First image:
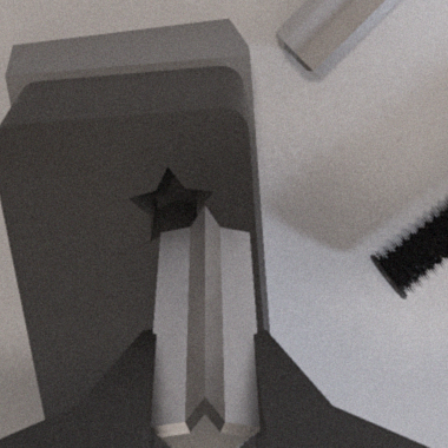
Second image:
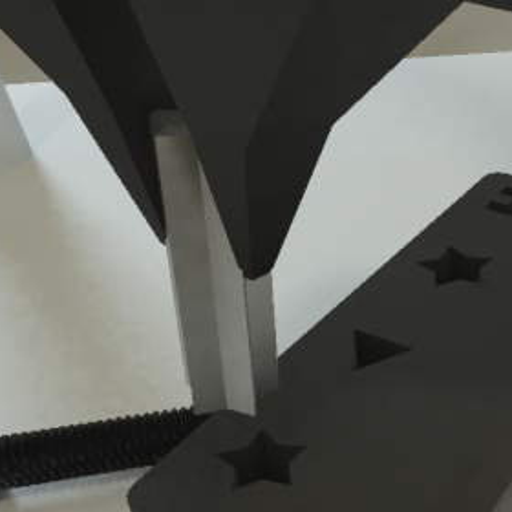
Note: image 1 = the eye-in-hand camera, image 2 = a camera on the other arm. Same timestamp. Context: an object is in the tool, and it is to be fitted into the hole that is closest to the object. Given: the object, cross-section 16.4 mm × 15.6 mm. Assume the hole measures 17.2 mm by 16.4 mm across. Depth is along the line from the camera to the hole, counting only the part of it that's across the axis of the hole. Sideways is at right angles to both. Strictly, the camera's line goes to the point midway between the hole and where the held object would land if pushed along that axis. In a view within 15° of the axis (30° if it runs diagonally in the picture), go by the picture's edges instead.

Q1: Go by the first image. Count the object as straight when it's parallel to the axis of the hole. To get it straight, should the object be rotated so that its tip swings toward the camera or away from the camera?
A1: Away from the camera
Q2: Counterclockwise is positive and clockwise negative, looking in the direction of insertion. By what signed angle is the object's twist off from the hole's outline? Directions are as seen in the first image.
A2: -5°
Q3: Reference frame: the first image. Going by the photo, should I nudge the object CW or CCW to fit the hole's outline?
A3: Nudge it 5° CCW.
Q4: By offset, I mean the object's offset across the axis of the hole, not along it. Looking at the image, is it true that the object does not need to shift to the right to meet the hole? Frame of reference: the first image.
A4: Yes
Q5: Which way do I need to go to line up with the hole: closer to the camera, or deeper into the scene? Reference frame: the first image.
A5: Closer to the camera.
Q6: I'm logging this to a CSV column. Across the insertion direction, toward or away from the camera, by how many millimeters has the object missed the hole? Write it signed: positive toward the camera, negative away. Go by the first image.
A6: -1
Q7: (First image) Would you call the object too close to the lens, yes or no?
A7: No
